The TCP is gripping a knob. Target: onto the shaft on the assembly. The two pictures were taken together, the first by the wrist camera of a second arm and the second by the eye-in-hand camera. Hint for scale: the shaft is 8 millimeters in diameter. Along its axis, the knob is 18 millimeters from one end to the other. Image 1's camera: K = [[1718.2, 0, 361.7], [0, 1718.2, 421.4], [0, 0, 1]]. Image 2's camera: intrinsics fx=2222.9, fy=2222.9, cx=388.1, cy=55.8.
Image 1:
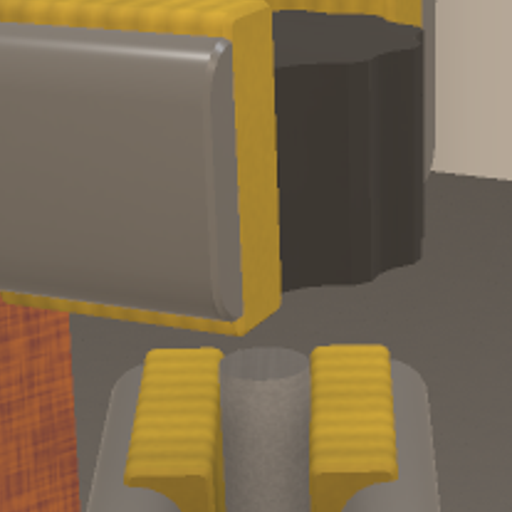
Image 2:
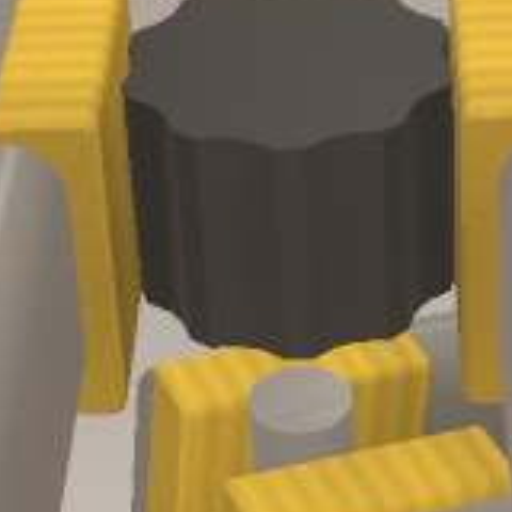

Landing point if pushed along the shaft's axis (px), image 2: (304, 377)
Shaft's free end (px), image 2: (300, 399)

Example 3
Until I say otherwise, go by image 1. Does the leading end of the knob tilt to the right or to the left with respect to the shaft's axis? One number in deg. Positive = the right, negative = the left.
0
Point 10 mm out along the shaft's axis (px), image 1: (259, 255)
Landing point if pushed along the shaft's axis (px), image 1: (289, 368)
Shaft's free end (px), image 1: (264, 363)
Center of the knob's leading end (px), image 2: (298, 259)
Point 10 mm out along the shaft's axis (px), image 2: (294, 293)

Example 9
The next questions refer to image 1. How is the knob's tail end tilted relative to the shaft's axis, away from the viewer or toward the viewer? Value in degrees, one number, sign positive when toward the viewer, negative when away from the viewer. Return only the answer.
0
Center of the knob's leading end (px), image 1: (285, 246)

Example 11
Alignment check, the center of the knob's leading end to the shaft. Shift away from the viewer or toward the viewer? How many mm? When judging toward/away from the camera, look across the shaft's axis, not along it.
Away, 1 mm
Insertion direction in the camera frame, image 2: [0.02, 0.86, 0.51]
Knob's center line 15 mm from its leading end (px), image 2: (290, 89)
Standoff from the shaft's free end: 11 mm
